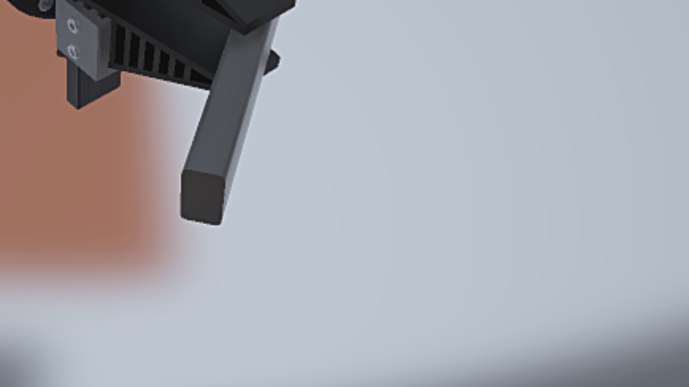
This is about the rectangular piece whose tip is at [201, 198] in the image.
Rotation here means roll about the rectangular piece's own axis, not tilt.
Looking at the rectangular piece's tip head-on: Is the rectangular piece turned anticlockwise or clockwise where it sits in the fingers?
anticlockwise
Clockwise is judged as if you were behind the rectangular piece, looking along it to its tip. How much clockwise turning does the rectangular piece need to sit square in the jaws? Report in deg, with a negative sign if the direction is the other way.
-5.3
